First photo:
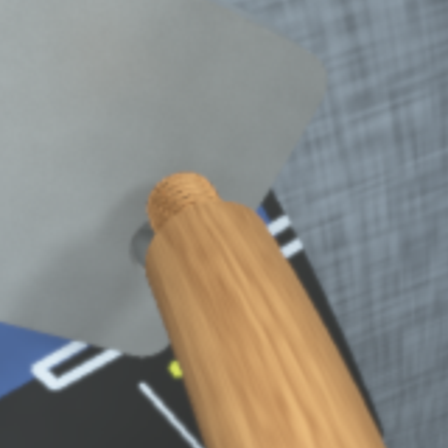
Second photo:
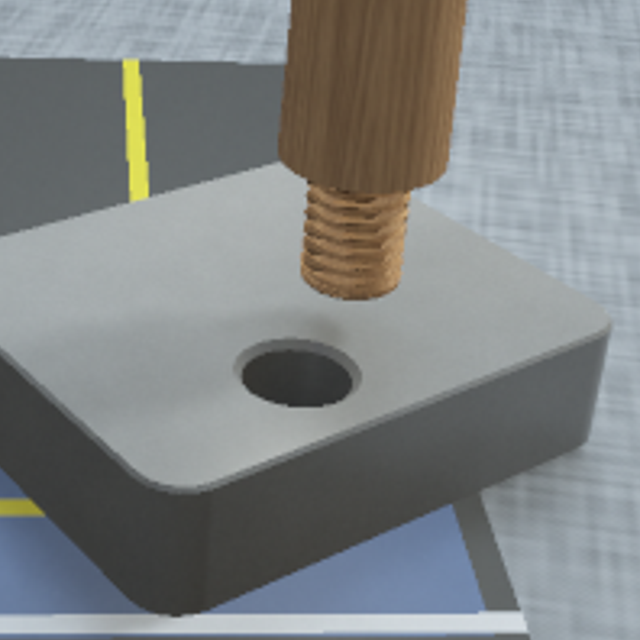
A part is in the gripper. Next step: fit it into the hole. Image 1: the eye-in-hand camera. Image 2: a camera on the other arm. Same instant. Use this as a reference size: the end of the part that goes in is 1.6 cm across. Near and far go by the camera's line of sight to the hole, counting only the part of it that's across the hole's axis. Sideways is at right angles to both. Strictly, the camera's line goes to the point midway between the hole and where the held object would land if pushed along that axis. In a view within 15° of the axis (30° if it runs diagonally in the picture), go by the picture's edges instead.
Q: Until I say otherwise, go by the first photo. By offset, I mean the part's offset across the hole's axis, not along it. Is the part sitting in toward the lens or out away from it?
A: in
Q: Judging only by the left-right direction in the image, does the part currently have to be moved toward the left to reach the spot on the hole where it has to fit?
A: Yes
